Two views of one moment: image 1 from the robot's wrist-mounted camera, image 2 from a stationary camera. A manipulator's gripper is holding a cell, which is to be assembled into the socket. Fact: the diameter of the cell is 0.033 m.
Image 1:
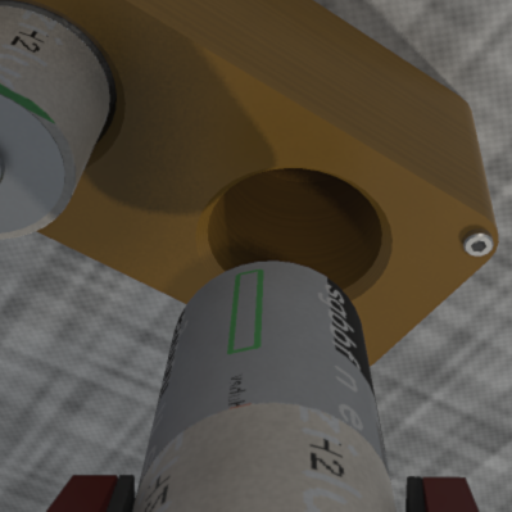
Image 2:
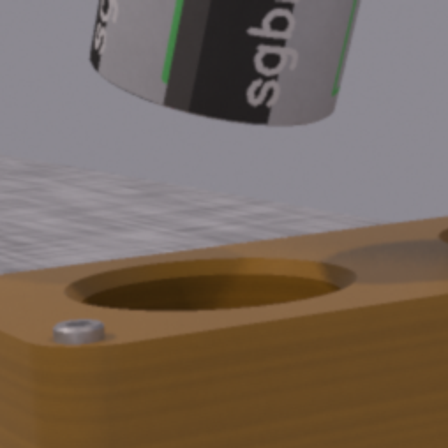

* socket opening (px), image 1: (294, 244)
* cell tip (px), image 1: (269, 348)
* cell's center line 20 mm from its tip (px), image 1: (267, 422)
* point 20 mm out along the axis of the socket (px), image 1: (287, 322)
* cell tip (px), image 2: (212, 82)
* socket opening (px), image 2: (210, 282)
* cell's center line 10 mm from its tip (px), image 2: (227, 8)
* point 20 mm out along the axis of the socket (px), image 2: (202, 132)
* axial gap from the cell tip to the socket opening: 0.0262 m
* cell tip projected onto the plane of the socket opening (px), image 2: (222, 279)
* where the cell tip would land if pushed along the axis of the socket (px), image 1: (280, 242)
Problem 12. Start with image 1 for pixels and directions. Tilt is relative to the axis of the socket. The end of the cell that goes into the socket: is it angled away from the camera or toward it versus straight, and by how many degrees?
Away from the camera, 19°
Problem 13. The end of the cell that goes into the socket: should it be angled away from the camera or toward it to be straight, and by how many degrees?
Toward the camera, 19°
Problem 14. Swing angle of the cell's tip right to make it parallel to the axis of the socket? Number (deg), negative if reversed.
3
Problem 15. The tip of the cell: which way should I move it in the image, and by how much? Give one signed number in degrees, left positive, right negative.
-3°
